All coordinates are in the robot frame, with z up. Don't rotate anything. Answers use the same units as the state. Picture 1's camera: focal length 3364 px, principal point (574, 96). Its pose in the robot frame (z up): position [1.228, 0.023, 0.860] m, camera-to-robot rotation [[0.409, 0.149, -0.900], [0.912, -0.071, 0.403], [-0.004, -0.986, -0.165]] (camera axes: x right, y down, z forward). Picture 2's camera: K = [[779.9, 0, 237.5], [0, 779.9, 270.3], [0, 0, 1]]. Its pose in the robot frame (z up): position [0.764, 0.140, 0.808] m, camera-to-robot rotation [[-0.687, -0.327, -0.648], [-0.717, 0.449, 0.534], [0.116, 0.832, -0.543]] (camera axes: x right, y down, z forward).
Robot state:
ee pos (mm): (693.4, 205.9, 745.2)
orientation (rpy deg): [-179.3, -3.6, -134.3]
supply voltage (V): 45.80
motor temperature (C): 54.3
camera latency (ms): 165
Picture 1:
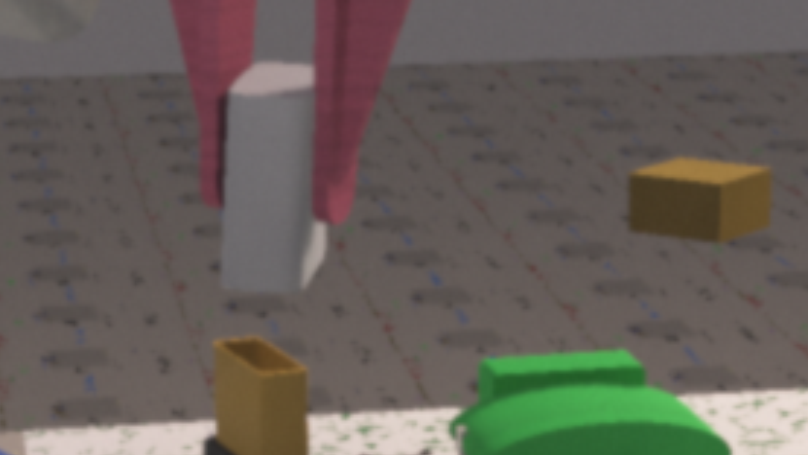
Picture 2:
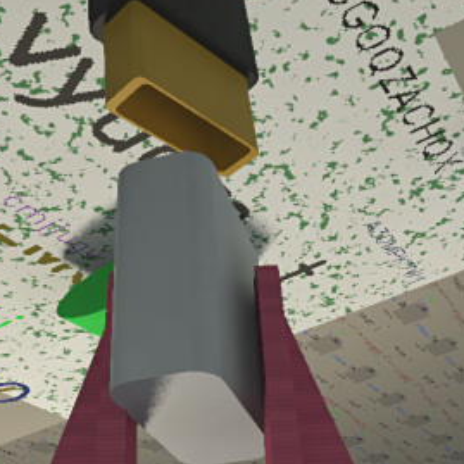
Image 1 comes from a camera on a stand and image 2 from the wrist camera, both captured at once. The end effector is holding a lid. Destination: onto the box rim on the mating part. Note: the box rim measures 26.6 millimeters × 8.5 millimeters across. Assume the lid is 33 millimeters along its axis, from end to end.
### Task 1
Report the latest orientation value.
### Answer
[-179.3, -3.6, -134.3]
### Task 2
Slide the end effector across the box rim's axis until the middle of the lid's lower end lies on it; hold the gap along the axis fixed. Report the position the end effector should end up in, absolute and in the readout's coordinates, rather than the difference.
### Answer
(697.2, 201.9, 745.2)
